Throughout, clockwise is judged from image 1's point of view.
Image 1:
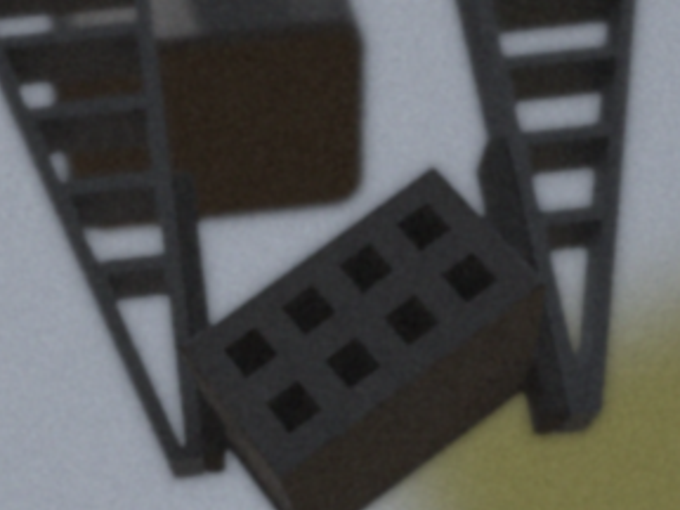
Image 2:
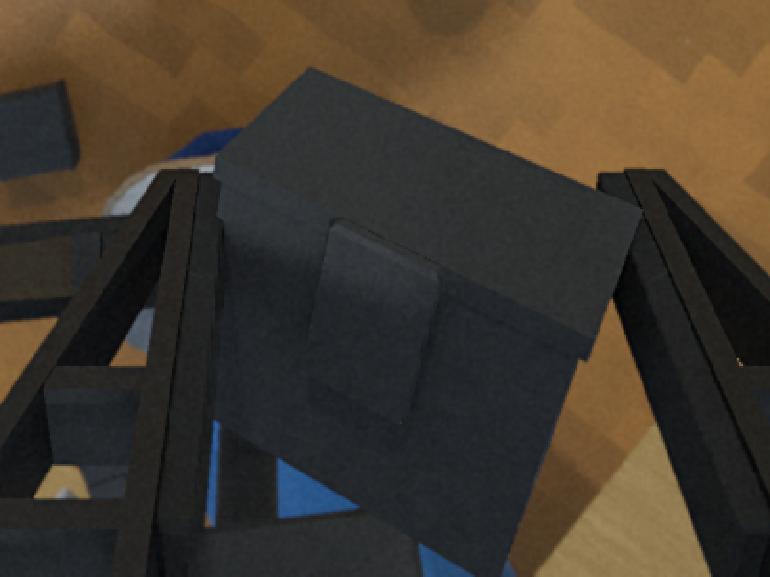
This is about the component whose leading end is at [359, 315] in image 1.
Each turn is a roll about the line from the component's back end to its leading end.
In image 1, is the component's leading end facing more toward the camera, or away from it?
Toward
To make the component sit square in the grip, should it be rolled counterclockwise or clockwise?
Clockwise
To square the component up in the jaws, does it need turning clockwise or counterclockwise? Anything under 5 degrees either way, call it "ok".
Clockwise
